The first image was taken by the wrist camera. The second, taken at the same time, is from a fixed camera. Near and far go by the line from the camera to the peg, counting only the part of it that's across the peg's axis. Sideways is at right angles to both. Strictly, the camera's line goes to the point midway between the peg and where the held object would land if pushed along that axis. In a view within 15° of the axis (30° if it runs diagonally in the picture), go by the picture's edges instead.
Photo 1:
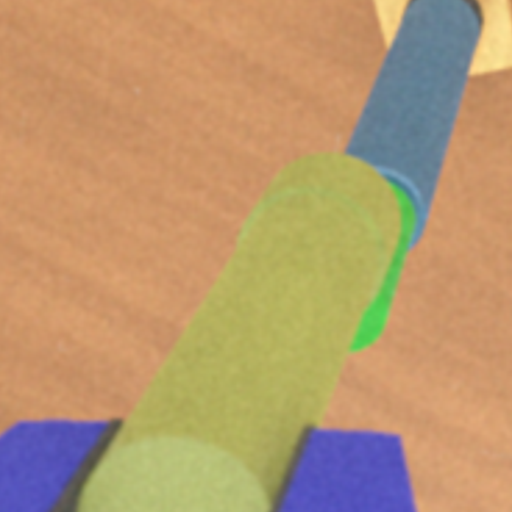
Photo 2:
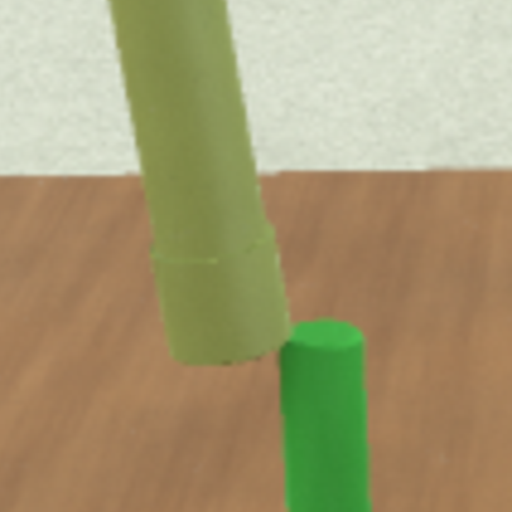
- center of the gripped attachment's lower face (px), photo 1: (330, 219)
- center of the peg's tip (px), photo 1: (339, 314)
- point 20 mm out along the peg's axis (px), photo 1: (310, 394)
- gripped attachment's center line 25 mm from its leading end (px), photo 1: (296, 288)
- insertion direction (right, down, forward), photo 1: [0.05, -0.36, 0.93]
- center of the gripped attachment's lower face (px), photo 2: (230, 342)
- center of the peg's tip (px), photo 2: (320, 332)
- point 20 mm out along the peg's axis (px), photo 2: (313, 192)
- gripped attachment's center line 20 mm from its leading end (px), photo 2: (205, 204)
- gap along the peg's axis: 1.2 mm
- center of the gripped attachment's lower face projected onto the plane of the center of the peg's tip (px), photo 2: (231, 350)
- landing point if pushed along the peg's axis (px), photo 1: (332, 215)
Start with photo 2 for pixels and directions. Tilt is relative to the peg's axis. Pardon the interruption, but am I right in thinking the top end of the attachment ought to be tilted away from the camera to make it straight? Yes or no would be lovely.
Yes
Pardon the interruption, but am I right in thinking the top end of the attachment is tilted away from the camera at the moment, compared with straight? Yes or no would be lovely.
No
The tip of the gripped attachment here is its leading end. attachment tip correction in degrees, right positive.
-7
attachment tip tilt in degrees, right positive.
7
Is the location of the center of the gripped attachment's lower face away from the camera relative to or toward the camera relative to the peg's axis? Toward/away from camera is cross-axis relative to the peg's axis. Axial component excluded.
toward
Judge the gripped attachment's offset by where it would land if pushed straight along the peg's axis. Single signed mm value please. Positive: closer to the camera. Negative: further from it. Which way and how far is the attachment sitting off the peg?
5.6
